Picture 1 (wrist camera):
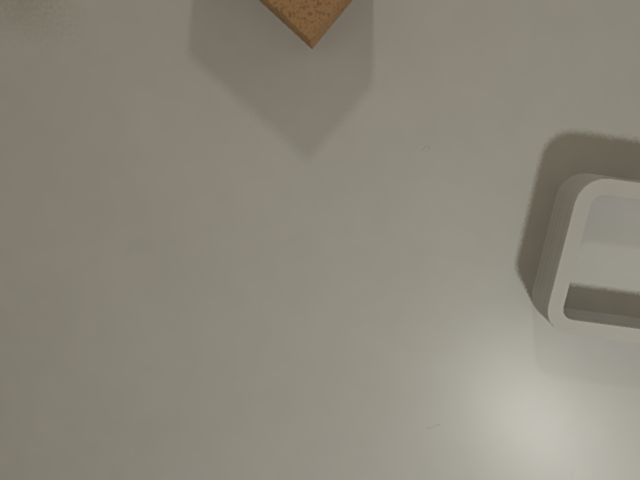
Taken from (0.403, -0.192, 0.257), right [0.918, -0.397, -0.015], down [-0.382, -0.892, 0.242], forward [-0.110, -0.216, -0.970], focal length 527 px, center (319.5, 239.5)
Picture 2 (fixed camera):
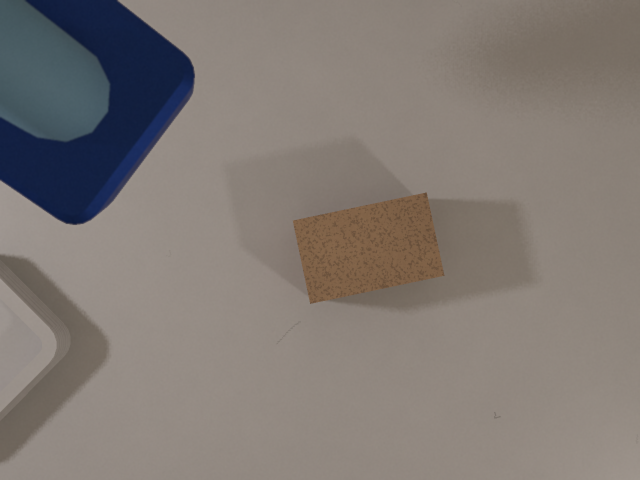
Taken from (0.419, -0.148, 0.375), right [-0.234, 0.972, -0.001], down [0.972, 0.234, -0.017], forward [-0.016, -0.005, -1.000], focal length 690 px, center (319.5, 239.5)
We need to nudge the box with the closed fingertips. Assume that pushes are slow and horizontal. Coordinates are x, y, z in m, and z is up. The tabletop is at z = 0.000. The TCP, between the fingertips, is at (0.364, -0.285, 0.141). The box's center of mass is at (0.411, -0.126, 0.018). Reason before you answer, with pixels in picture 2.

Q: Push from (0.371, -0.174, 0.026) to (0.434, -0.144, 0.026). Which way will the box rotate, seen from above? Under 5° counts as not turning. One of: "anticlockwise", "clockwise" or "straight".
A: Center of mass: (366, 248)
Path: (292, 148) to (320, 282)
Looking along the push, its line passes 0.027 m right of the center of mass.
Pushing on the right turns it counterclockwise.
Answer: anticlockwise
